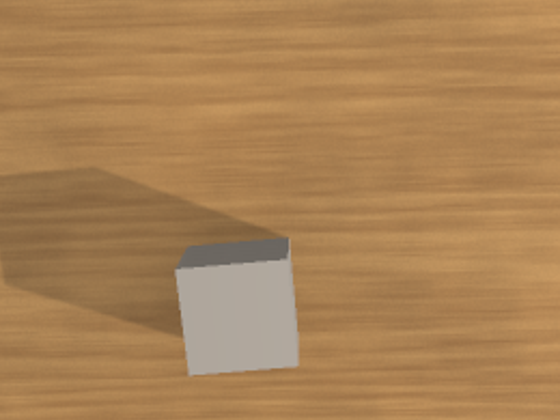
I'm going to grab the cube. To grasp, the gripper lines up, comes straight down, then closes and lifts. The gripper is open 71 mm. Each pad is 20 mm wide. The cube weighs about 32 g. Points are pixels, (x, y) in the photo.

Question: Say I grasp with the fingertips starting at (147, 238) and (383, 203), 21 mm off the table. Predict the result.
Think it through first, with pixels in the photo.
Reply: Way in: clear.
The fingers overlap it by 12 mm from their tips.
They meet a corner or a slope.
That's too steep for friction to hold.
Answer: It slips out as the fingers close.
